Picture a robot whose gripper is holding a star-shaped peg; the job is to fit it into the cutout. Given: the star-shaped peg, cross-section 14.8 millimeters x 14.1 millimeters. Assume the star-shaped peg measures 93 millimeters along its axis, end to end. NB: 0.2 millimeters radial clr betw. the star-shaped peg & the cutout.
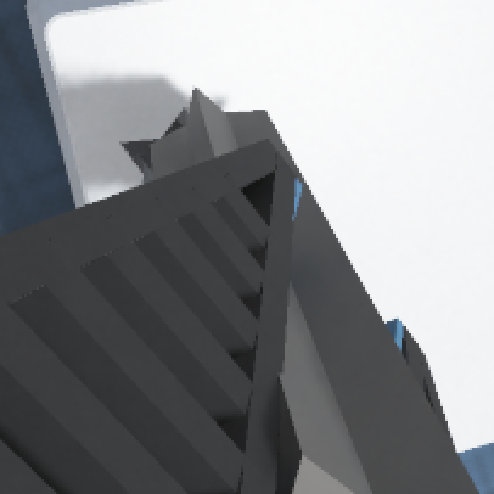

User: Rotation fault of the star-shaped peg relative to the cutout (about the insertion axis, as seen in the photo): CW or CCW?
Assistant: CCW
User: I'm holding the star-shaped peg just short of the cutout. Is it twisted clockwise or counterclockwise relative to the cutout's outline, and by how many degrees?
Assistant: Counterclockwise, 25.8 degrees.
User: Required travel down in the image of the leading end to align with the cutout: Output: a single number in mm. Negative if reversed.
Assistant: +4.3
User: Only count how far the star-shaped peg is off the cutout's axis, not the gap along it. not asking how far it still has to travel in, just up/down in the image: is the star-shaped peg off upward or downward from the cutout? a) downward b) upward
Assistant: b
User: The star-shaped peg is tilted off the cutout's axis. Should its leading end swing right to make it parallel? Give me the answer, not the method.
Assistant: no
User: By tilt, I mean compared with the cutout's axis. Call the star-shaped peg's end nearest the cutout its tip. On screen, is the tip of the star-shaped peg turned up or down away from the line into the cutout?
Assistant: up
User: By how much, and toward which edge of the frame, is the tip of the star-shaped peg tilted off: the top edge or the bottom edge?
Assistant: 2.5° toward the top edge
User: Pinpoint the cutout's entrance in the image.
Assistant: (178,168)
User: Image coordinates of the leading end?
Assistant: (214,144)
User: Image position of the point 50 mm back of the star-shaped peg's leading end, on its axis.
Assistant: (256,282)
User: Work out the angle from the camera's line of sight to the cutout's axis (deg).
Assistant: 14.7°
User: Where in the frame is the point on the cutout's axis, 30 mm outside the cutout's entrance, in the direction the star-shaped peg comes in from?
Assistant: (225,223)
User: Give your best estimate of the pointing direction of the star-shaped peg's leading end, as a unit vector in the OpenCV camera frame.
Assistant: [-0.25, -0.37, 0.90]
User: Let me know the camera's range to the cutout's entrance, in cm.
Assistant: 14.9 cm
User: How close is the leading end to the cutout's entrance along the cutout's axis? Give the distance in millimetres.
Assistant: Can't tell exactly from nearly end-on: probably 0 to 11 mm. A side view would settle it.
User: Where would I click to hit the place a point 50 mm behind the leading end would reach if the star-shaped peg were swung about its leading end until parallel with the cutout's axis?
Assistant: (332,251)
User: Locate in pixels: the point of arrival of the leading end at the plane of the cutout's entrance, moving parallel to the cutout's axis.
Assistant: (202,133)
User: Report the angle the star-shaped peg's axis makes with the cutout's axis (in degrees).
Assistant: 7.9°
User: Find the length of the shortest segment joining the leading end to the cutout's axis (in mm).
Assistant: 5.5 mm
